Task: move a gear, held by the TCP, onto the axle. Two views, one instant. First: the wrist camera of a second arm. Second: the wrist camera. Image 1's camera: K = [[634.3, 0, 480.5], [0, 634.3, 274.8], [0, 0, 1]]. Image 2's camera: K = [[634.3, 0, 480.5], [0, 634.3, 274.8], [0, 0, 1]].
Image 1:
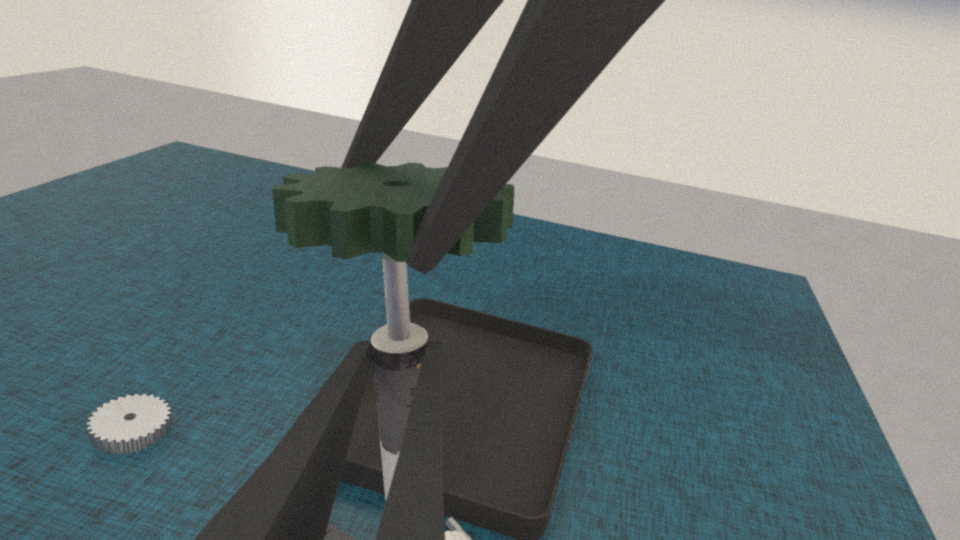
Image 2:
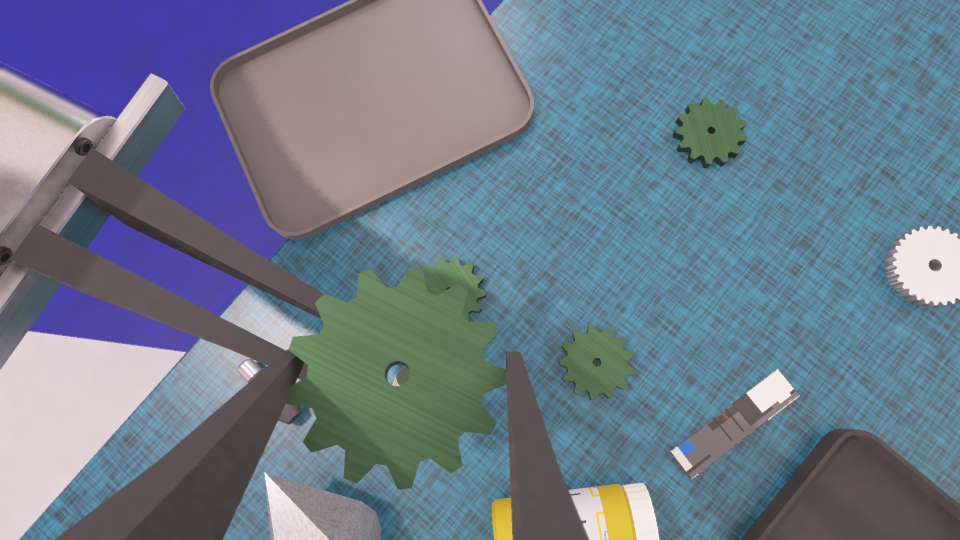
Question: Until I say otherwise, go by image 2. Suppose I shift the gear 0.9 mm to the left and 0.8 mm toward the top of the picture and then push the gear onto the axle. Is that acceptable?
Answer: No. That move goes the wrong way. Swing the gear's rear end 4.8° to the left and 4.4° toward the top of the picture, pivoting on its leading end. Move the gear 0.9 mm to the right and 0.8 mm toward the top of the picture. Then push it straight on.
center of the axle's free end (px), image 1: (394, 256)
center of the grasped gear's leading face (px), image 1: (396, 224)
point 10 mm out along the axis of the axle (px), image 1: (391, 211)
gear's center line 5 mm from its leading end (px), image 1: (396, 200)
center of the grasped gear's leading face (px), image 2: (399, 376)
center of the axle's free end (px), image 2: (407, 377)
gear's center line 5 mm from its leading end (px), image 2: (398, 374)
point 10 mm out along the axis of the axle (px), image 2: (401, 371)
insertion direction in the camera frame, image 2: [0.00, 0.30, 0.95]
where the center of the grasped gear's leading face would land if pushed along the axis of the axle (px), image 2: (403, 381)
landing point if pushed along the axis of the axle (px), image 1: (399, 257)
